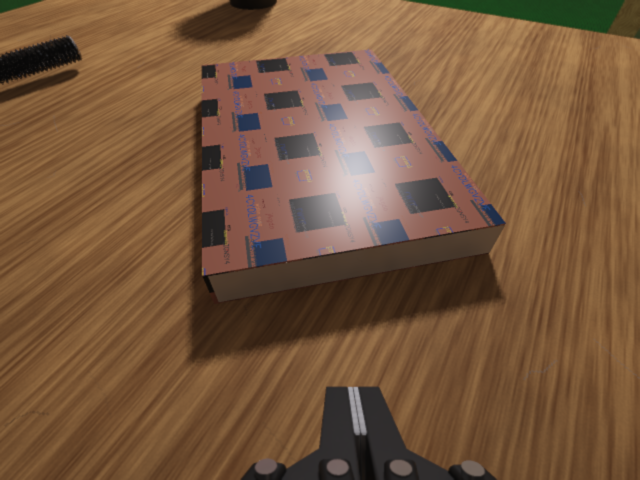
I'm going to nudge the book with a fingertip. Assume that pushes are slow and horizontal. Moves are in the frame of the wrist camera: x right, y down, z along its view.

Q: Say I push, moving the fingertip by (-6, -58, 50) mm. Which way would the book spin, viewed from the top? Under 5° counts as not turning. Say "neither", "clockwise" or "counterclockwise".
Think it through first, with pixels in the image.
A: The push goes from (352, 407) to (329, 232).
In the image, it goes mostly up.
The center of mass is at (315, 139).
The push's line passes through the center of mass.
Pushing up, through the center of mass, slides it with almost no turn.
Answer: neither

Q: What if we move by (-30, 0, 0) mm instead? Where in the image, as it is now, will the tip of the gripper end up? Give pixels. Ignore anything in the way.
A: (260, 407)

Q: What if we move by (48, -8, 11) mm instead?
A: (485, 369)
